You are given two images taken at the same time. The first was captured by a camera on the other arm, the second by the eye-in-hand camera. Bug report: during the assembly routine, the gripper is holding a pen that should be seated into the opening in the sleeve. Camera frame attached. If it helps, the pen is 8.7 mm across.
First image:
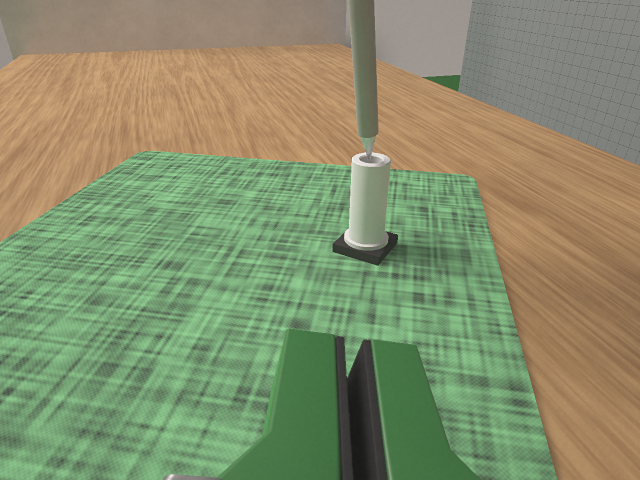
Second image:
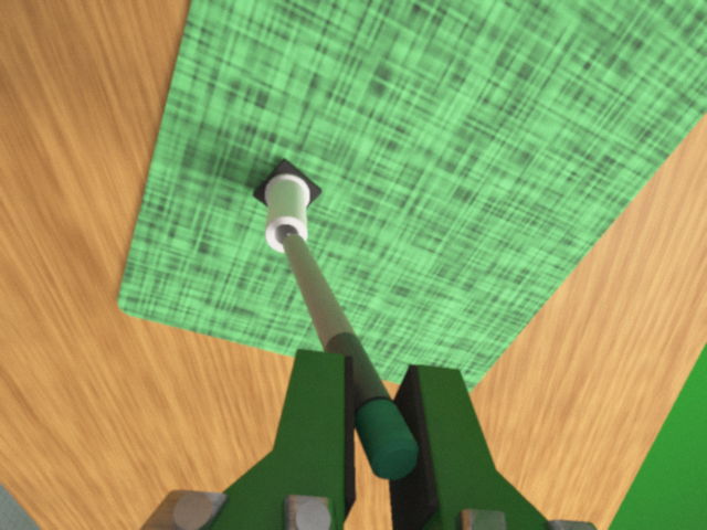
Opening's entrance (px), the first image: (371, 158)
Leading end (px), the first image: (369, 159)
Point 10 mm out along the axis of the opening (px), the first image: (372, 136)
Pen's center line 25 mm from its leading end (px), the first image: (366, 104)
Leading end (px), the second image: (288, 234)
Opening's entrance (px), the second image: (286, 235)
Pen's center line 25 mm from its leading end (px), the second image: (299, 256)
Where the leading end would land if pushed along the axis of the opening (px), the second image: (288, 233)
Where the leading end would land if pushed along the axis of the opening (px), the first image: (369, 159)
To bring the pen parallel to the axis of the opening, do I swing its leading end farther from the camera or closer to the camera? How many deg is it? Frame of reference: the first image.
13° closer
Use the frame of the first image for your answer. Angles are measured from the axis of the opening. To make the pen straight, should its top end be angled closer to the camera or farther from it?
It should be angled farther from the camera.
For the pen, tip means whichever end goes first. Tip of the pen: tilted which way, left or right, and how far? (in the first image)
6° to the right
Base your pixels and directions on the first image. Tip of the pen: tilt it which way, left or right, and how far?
6° to the left
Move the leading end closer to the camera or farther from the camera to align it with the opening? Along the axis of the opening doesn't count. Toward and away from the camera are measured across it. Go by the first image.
Farther
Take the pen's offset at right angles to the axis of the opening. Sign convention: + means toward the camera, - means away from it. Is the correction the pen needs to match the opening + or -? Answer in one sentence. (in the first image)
The correction is -.
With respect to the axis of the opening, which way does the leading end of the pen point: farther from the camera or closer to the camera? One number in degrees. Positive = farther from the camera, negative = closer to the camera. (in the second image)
11
